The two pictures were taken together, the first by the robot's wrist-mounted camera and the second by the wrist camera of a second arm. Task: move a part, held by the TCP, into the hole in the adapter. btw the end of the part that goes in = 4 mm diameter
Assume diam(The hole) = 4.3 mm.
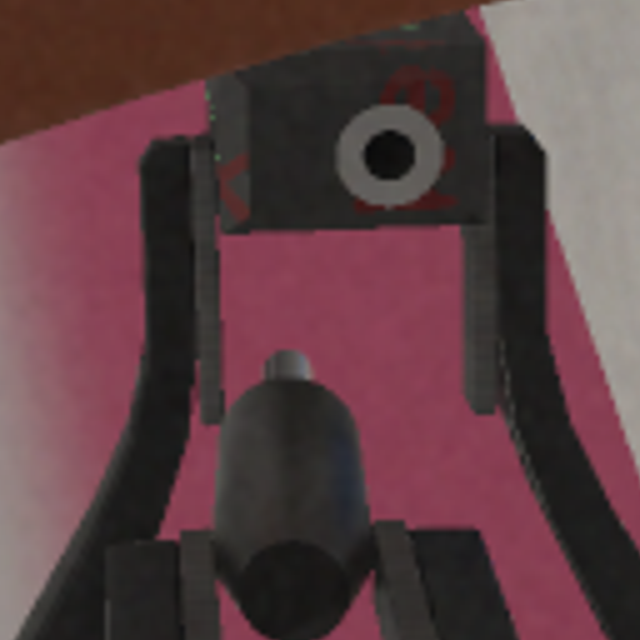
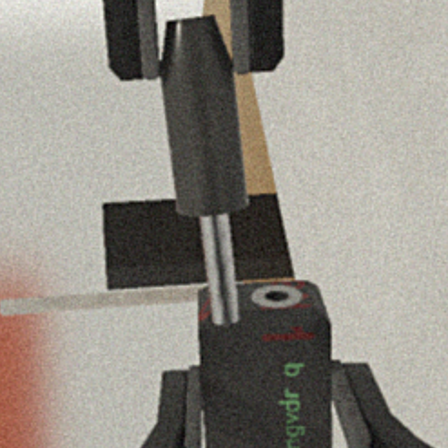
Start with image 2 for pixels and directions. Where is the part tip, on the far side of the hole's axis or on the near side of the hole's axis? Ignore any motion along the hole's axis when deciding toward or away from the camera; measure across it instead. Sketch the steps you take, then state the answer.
Image 2: leading end at [226, 322], hole at [276, 296]
Image 1: leading end at [286, 370], hole at [389, 155]
Let g be the gap along the axis, d the offset away from image 2's camera, and s the offset to the right in image 2
s ≈ -8.1 mm
In image 2 it looks -3.9 mm out along the axis: 0.9 g + 0.44 d + 0.02 s = -3.9
In image 1 it looks 12.8 mm out along the axis: 0.3 g - 0.87 d + 0.4 s = 12.8
Solving: g = 4.2 mm, d = -17.0 mm
Answer: Near side
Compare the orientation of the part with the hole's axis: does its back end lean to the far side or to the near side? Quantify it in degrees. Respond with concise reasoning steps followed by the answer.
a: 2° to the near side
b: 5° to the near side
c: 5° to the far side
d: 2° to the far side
If it were straight, the part would be seen about 62° from end-on
It's seen about 67° from end-on
Its back end leans 67 - 62 = 5° to the far side, so its leading end points to the near side
Answer: c
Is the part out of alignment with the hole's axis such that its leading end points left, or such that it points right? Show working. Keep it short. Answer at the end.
Leading end at [226, 322]
30 mm back along its center line: [202, 124]
If it were straight, that would be at [216, 126]
The difference has a component of 14.5 px left
At about 7.25 px/mm, that's 14.5 / 7.25 = 2.0 mm
Its back end leans asin(2.0 / 30) = 4° that way, so its leading end points right
Answer: Right
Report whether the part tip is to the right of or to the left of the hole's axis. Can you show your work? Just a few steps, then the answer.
Leading end at [226, 322], hole at [276, 296]
Gap along the axis ≈ 4.1 mm
Pushed straight in, it lands at [227, 347]
Its miss has a component of 50.7 px left
Scale that way ≈ 6.26 px/mm
Offset = 50.7 / 6.26 = 8.1 mm
Answer: Left
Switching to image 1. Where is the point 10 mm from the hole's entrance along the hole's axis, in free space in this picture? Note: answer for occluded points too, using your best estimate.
[405, 192]
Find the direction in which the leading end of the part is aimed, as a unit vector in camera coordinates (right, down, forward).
[0.09, -0.18, 0.98]
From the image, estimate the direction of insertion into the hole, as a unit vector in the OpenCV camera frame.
[0.02, -0.26, 0.96]
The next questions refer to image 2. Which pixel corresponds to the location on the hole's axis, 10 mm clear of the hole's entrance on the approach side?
[275, 241]
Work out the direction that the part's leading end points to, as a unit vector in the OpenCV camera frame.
[0.13, 0.97, 0.22]
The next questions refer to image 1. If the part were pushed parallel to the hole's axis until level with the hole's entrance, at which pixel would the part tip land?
[283, 352]
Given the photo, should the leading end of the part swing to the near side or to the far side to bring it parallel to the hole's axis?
Near side
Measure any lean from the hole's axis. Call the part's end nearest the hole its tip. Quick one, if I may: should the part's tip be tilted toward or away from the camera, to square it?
Toward
